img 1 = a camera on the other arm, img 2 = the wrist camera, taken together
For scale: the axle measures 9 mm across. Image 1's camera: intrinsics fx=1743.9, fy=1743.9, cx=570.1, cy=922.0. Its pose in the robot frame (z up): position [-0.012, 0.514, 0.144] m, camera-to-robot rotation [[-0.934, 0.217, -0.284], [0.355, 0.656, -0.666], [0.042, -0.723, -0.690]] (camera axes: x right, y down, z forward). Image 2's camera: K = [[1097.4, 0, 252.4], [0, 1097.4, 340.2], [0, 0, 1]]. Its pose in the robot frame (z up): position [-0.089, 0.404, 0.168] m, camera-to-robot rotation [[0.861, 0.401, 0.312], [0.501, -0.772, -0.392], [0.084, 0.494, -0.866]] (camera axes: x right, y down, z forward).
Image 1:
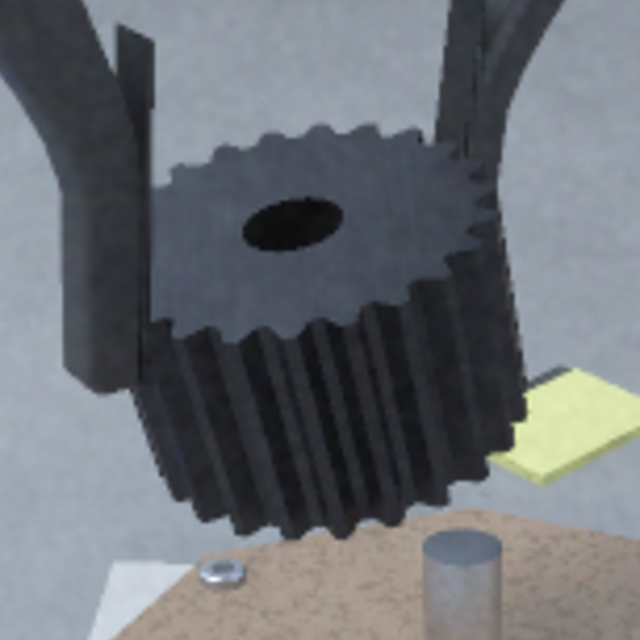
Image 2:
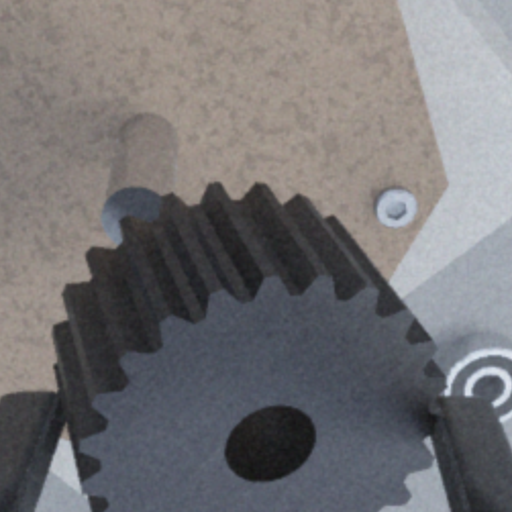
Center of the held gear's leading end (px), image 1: [342, 422]
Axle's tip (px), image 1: [462, 546]
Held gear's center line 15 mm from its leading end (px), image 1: [309, 290]
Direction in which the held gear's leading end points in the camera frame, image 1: [0.11, 0.63, 0.77]
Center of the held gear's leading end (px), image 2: [218, 334]
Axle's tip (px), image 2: [137, 219]
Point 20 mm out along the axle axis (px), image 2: [125, 300]
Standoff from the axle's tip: 0.0153 m
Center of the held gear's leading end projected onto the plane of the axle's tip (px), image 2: [218, 271]
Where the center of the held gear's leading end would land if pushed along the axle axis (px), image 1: [348, 556]

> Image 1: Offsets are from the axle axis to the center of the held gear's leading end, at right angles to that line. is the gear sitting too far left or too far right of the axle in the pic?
too far left

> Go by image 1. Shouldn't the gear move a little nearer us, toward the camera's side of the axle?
No

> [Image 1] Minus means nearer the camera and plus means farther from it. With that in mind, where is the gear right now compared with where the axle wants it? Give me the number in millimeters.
-2.1 mm

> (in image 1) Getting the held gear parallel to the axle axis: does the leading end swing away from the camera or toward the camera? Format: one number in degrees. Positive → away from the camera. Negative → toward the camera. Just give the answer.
-11

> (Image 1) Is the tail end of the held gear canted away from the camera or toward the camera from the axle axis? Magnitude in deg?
11 degrees toward

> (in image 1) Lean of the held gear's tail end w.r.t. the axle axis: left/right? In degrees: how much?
10 degrees left

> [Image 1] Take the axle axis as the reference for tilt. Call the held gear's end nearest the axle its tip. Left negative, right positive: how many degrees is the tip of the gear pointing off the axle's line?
10°

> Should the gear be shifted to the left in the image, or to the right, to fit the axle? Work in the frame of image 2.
It should be shifted to the left.

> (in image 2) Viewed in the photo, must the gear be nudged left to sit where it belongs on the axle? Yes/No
Yes
